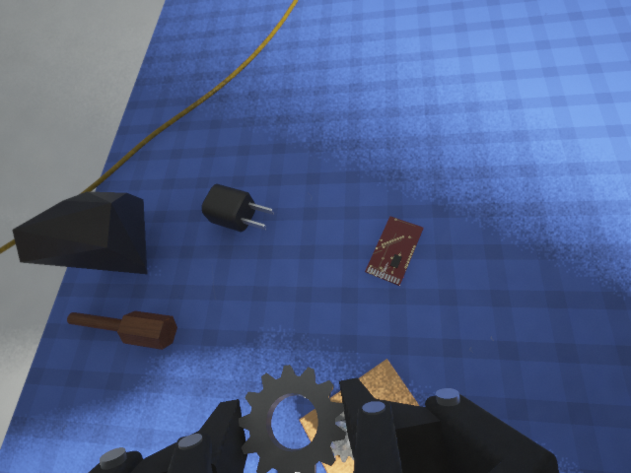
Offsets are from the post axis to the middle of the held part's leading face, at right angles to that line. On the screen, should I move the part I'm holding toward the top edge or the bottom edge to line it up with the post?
bottom
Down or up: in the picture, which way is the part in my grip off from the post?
up
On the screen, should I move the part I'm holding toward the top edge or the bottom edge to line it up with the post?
bottom
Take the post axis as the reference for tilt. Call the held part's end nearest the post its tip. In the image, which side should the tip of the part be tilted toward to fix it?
Right
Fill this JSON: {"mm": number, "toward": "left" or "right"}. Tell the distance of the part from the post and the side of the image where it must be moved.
{"mm": 2.9, "toward": "right"}
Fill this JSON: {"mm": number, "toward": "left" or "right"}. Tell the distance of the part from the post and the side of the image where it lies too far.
{"mm": 2.9, "toward": "left"}
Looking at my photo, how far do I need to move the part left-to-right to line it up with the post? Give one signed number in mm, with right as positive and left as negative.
+2.9 mm
